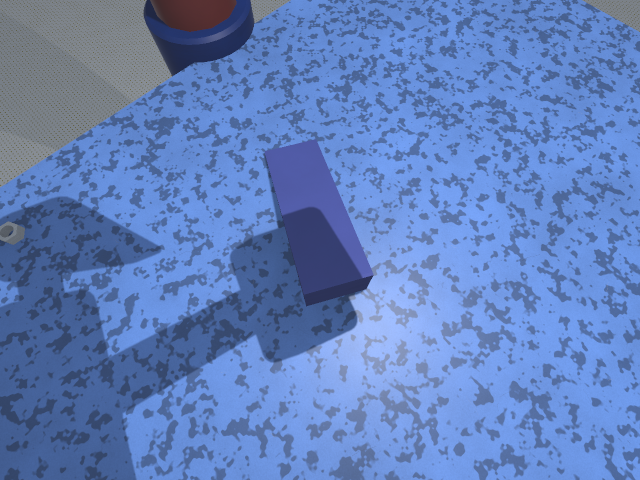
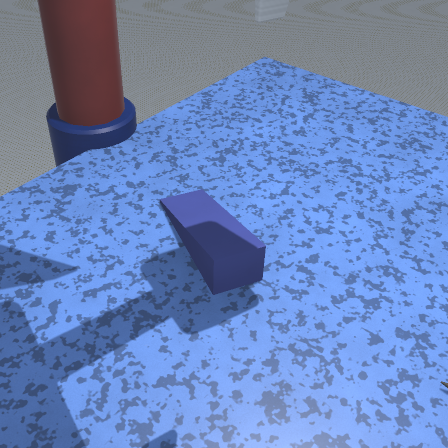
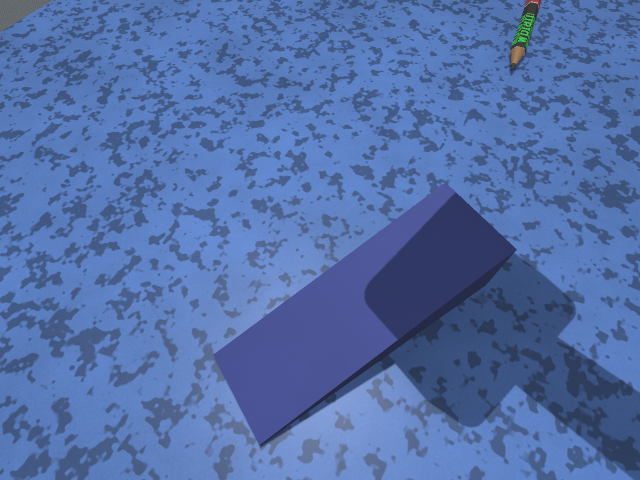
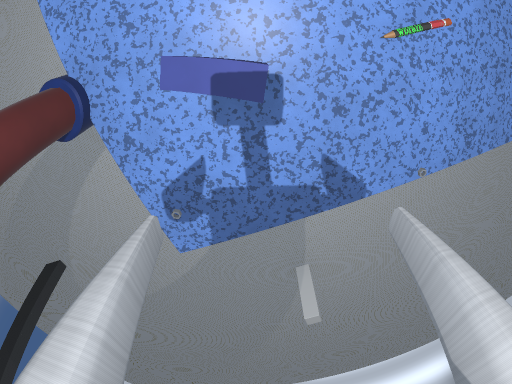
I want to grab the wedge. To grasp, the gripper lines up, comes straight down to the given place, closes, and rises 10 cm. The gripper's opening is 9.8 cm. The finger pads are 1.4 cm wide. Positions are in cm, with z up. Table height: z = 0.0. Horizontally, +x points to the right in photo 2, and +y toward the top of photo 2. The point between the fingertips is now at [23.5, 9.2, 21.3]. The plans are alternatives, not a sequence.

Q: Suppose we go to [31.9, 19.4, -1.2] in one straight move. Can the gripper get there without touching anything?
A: No

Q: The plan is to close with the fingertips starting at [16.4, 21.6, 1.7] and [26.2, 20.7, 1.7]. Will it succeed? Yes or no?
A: No

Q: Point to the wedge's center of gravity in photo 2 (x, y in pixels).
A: [215, 239]

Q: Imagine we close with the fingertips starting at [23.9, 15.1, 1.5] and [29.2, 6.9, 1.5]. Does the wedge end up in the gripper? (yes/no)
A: no

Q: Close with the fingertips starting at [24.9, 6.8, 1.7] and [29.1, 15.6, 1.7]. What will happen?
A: It slips out as the fingers close.

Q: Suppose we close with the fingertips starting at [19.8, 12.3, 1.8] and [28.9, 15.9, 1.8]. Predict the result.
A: It's held firmly, and lifts cleanly.

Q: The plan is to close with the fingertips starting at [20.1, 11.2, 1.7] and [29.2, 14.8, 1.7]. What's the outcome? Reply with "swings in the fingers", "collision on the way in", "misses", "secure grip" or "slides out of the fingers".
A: secure grip

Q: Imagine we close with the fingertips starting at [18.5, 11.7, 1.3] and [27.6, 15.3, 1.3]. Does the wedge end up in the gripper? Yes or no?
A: Yes

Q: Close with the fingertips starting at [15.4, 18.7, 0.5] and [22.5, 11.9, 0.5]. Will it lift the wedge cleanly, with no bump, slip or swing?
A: No.

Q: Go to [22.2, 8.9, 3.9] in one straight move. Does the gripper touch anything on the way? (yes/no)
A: no
